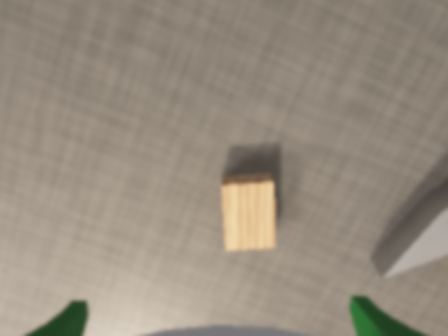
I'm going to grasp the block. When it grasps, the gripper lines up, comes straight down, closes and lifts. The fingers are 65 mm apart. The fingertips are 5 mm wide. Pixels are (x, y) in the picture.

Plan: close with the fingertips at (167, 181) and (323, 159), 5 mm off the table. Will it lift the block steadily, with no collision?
No.
